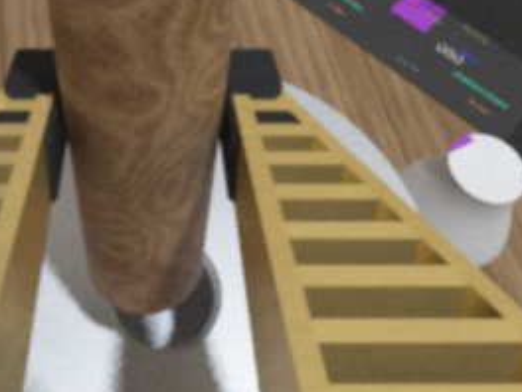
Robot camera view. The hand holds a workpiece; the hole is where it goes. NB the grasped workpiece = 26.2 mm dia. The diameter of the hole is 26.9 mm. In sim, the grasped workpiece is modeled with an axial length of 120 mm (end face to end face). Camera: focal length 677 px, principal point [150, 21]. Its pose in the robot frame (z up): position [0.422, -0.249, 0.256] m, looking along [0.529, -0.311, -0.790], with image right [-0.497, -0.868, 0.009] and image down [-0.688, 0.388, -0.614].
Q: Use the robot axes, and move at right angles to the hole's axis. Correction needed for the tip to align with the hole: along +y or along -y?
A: -y

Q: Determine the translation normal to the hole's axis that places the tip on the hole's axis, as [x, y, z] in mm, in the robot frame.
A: [-1.5, -4.9, 0.0]

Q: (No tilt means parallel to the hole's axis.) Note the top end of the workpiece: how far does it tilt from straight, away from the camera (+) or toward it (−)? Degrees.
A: 6°

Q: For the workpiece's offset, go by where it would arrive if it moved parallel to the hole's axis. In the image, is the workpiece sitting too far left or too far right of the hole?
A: Left

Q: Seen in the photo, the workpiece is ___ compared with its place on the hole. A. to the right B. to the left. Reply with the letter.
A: B

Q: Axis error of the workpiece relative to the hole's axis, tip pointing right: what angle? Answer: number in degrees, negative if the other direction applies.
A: 1

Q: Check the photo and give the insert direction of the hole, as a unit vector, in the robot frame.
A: [0.00, 0.00, -1.00]

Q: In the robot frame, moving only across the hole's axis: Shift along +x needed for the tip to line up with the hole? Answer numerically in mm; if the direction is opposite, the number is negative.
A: -1.5

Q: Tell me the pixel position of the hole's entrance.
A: [163, 291]

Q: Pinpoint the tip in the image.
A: [145, 255]

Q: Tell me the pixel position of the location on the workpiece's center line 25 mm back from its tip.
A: [144, 199]

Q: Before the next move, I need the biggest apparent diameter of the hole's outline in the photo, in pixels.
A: 106

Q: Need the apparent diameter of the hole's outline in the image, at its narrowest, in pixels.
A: 102

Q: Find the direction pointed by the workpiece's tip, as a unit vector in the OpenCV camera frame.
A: [0.00, 0.70, 0.72]

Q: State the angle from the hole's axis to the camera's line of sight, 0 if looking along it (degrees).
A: 16

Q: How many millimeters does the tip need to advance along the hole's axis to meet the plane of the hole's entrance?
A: 30.6 mm

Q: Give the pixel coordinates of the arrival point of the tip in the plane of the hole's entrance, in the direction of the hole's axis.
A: [144, 295]

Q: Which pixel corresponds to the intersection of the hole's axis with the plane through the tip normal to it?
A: [167, 250]
